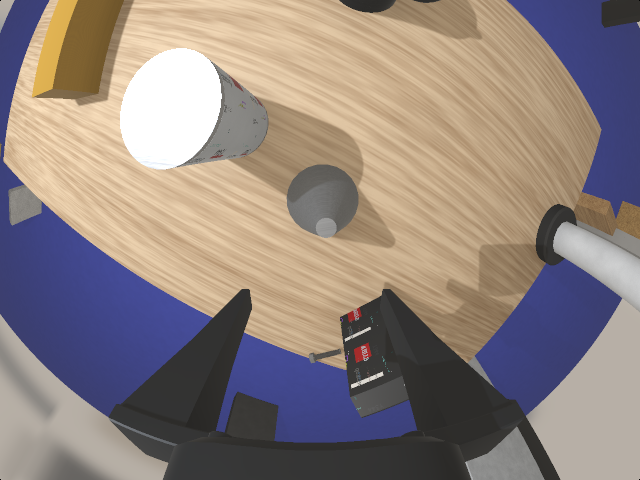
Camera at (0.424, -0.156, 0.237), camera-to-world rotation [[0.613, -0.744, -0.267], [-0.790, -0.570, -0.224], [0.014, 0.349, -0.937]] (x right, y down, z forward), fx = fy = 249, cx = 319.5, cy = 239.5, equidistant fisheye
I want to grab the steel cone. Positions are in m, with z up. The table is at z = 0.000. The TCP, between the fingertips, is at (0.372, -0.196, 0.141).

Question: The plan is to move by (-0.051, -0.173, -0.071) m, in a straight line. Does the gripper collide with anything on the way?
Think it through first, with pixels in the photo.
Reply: Path of the gripper's tip: (316, 299) to (414, 368)
Height above the table: 0.141 m to 0.070 m
After 0.139 m, a finger hits the carton at (371, 389).
Answer: Yes

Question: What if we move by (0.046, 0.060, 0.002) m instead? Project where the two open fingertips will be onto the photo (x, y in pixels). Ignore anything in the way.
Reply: (191, 140) and (348, 132)

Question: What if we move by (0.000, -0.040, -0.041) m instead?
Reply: (317, 295) and (407, 292)

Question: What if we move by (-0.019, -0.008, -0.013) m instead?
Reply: (251, 314) and (362, 315)

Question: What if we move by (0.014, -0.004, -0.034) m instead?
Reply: (283, 253) and (389, 253)

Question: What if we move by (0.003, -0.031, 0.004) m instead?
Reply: (307, 330) and (426, 324)

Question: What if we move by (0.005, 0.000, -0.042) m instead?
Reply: (270, 255) and (370, 255)

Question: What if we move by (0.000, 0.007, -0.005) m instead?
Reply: (241, 284) and (368, 285)

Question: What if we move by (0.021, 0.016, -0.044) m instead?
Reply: (264, 219) and (368, 219)
